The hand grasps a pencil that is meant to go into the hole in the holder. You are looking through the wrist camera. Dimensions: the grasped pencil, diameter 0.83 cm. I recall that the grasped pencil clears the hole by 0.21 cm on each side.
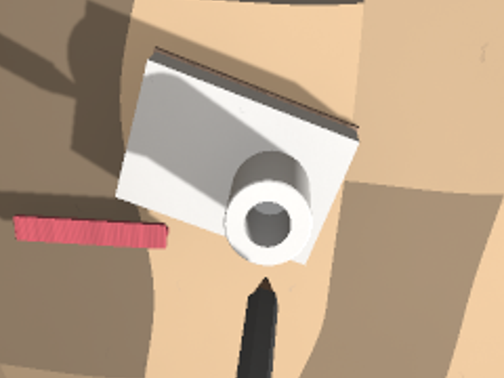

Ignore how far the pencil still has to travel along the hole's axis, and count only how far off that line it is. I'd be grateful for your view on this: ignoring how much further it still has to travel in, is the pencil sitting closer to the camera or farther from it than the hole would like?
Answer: farther
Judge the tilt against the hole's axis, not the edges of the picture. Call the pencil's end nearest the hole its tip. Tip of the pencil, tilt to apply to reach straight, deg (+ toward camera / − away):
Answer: -7°
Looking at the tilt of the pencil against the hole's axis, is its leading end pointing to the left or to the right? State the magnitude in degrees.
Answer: right, 1°
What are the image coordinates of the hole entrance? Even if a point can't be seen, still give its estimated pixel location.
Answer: (267, 224)
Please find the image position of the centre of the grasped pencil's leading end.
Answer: (266, 278)
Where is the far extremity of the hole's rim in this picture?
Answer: (265, 247)
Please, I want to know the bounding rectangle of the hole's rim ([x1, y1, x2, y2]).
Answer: [244, 201, 291, 247]
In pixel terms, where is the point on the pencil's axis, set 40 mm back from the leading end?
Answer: (254, 372)
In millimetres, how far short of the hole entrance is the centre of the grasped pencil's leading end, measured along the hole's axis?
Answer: 4 mm
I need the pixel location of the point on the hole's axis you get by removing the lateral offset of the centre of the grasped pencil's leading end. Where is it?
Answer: (266, 231)
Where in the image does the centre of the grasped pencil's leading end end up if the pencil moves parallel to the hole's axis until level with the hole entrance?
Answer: (266, 271)
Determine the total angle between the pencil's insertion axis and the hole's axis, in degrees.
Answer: 7°
